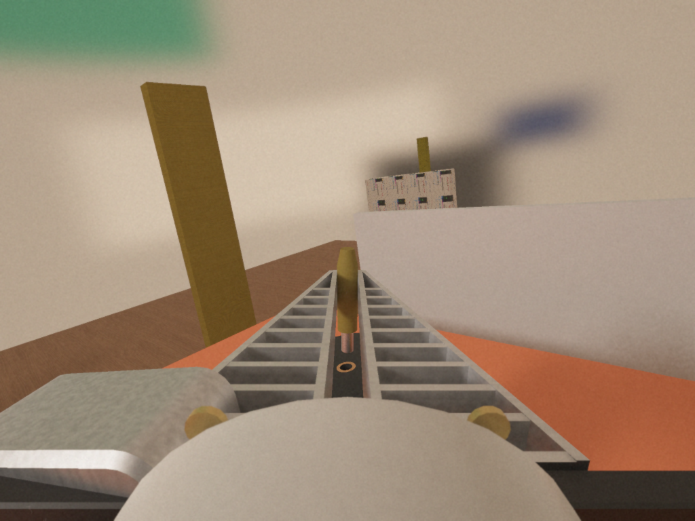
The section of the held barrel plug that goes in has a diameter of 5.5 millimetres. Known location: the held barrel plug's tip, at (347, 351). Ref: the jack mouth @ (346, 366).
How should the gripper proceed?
Swing the held barrel plug's tail end 7.8° left and 3.3° farther from the camera, pivoting on its leading end. Shift the held barrel plug 1.7 mm left and 4.0 mm farther from the camera. Then slide it straight in.
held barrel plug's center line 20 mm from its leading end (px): (347, 310)
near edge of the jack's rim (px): (346, 370)
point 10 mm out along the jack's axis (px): (343, 347)
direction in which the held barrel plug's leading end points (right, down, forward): [0.00, 0.96, 0.28]
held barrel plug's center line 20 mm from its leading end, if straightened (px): (341, 309)
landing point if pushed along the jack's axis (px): (350, 370)
